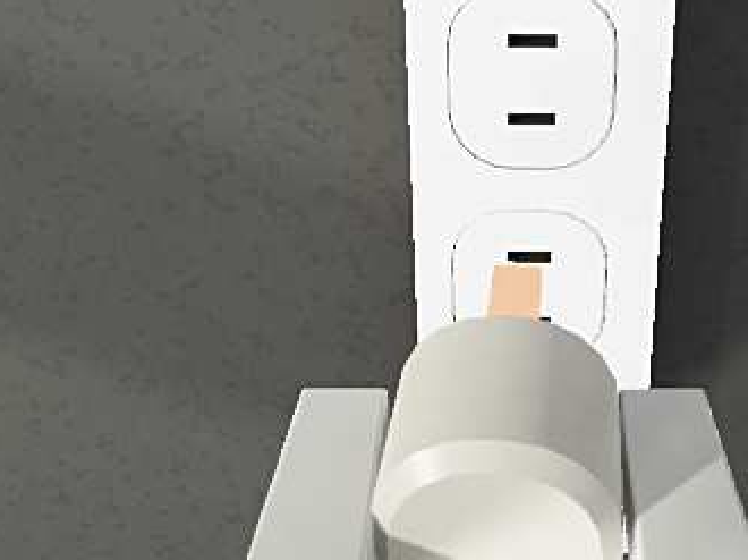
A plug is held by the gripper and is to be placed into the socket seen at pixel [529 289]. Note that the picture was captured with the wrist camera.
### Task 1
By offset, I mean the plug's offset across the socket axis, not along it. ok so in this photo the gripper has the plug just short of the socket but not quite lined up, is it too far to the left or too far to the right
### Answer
too far to the left

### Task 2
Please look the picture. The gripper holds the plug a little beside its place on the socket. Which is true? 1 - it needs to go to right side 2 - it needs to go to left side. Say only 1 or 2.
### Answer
1

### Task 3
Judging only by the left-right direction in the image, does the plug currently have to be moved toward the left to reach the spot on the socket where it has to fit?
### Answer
No

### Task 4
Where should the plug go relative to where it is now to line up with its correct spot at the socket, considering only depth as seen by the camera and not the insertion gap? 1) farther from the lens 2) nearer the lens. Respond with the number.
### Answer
1

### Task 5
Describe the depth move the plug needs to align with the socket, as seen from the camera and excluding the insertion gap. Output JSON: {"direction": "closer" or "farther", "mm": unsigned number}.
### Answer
{"direction": "farther", "mm": 18.1}

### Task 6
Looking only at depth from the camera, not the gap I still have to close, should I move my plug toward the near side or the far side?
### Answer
Toward the far side.

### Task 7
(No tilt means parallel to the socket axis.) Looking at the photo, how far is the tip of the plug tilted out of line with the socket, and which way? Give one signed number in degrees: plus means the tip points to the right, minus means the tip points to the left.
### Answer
3°

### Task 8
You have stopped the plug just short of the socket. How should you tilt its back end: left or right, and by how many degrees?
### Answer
Right, 3°
